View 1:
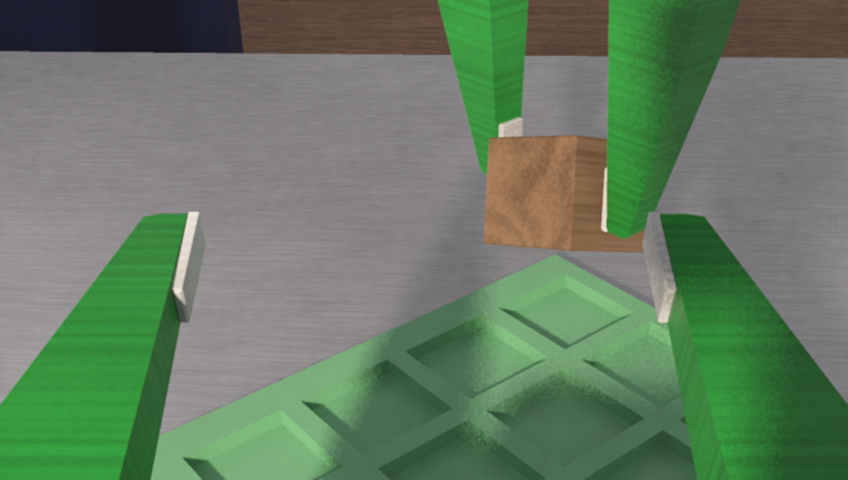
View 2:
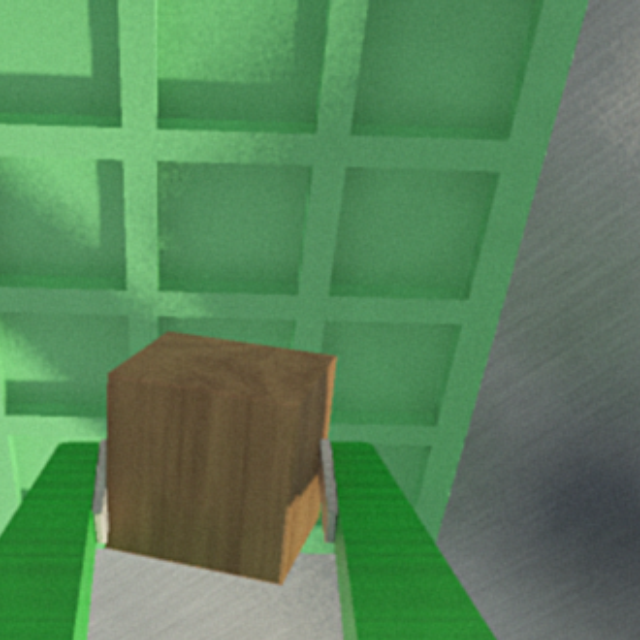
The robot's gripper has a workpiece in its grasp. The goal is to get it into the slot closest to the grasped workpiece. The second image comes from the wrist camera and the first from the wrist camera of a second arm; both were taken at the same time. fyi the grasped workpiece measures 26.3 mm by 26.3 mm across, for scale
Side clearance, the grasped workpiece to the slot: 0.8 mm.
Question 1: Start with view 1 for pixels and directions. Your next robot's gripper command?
Swing the workpiece's tail end 28° nearer to the camera, pivoting on its leading end. Move the workpiece 1 mm to the right and 4 mm further from the camera. Then guide it straight in.
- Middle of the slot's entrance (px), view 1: [564, 414]
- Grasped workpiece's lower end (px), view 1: [565, 248]
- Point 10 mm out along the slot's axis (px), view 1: [565, 382]
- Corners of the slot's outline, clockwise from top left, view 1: [485, 410], [564, 367], [644, 418], [564, 467]
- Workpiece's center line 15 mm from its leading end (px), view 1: [569, 181]
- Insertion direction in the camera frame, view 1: [0.03, 0.87, 0.49]
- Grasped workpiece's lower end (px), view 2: [245, 424]
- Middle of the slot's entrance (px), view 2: [231, 231]
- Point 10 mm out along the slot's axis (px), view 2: [232, 261]
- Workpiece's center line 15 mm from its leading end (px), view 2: [215, 458]
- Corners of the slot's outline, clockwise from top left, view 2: [156, 160], [312, 165], [298, 295], [157, 291]
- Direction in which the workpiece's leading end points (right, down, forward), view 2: [0.31, -0.36, 0.88]
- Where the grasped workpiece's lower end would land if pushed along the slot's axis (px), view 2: [239, 248]
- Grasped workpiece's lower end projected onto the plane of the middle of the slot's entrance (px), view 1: [559, 423]
